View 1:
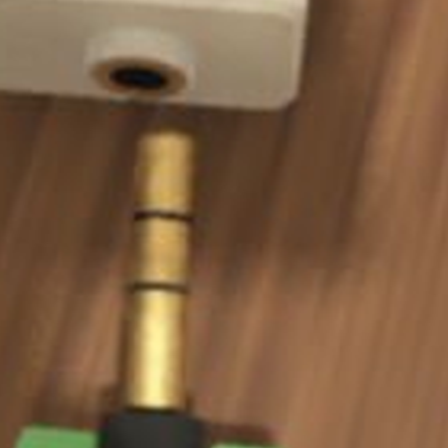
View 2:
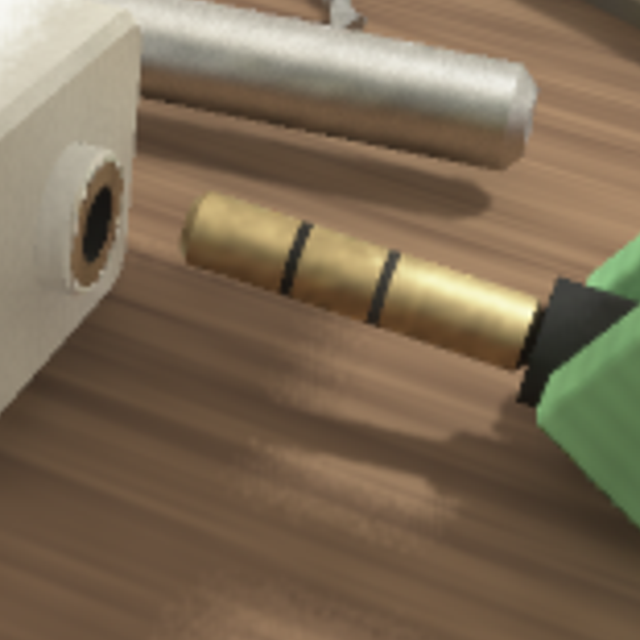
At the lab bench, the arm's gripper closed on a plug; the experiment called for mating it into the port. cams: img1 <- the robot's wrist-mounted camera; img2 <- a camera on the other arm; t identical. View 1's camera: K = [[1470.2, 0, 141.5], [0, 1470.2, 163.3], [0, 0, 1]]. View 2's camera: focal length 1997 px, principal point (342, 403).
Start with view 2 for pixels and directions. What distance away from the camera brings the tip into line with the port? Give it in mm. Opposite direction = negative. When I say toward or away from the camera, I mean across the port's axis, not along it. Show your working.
View 2: tip at (188, 223), port at (97, 224)
View 1: tip at (166, 135), port at (139, 78)
Let g be the gap along the axis, d the offset away from view 2's camera, and s the offset downward in view 2
s ≈ -1.8 mm
In view 2 it looks 7.2 mm out along the axis: 0.95 g + 0.3 d = 7.2
In view 1 it looks 3.6 mm across the axis (right is positive): 0.93 d - 0.36 s = 3.6
Solving: g = 6.6 mm, d = 3.2 mm
=> -3.2
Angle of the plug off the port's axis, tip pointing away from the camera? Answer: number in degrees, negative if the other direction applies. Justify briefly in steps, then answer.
If it were straight, the plug would be seen about 75° from end-on
It's seen about 80° from end-on
Its tail end leans 80 - 75 = 5° farther from the camera, so its tip points closer to the camera
=> -5
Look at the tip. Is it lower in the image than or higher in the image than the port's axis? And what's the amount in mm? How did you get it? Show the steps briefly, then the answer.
Tip at (188, 223), port at (97, 224)
Gap along the axis ≈ 6.5 mm
Pushed straight in, it lands at (113, 206)
Its miss has a component of 21.9 px up in the image
Scale that way ≈ 12.3 px/mm
Offset = 21.9 / 12.3 = 1.8 mm
=> 1.8 mm higher
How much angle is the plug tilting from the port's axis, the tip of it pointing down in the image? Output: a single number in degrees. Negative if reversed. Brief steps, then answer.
Tip at (188, 223)
30 mm back along its center line: (536, 338)
If it were straight, that would be at (543, 309)
The difference has a component of 30.7 px down in the image
At about 12.54 px/mm, that's 30.7 / 12.54 = 2.4 mm
Its tail end leans asin(2.4 / 30) = 5° that way, so its tip points up in the image
=> -5
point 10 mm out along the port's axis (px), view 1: (129, 163)
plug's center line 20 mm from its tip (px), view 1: (157, 320)
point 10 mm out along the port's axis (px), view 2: (214, 252)
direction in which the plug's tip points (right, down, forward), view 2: [-0.95, -0.31, 0.07]
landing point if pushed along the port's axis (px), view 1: (172, 80)
